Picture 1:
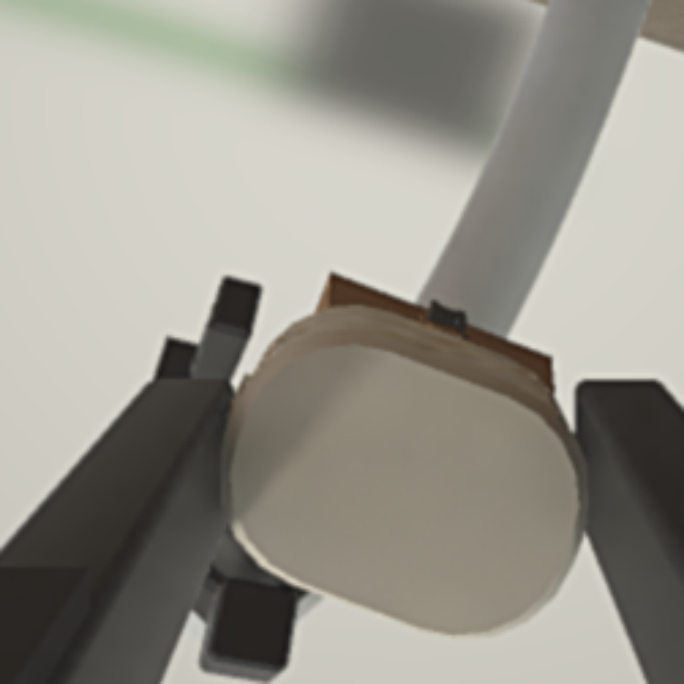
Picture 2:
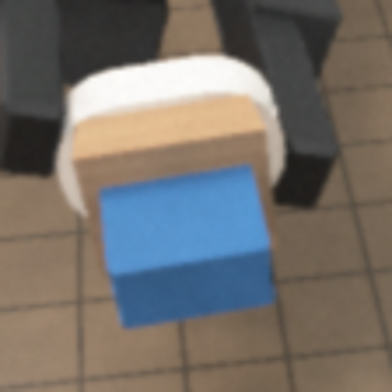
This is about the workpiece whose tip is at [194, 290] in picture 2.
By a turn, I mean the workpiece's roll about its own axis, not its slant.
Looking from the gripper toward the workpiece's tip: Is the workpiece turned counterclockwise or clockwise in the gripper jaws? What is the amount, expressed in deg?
clockwise, 21 deg

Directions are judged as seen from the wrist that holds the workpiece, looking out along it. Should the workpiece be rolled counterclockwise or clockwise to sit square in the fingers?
counterclockwise

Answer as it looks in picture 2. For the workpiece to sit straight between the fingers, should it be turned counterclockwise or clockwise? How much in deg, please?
clockwise, 21 deg

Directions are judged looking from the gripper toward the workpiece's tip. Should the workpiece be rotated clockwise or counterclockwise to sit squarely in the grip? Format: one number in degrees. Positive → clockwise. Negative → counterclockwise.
-21
